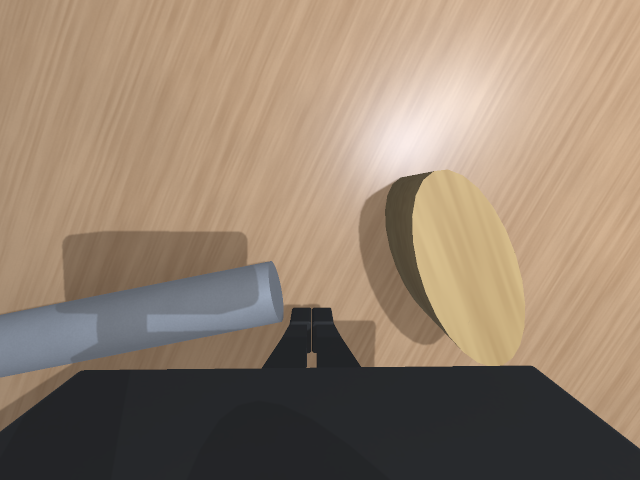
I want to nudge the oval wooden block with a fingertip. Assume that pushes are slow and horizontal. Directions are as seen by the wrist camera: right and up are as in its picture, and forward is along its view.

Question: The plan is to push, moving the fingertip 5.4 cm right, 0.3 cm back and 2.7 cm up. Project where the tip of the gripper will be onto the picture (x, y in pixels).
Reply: (427, 264)

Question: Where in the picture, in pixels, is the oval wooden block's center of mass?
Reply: (446, 261)

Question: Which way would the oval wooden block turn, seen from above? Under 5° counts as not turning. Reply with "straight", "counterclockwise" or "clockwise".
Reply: straight

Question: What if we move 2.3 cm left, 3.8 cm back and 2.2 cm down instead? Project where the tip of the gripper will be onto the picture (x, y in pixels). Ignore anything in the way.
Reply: (240, 418)
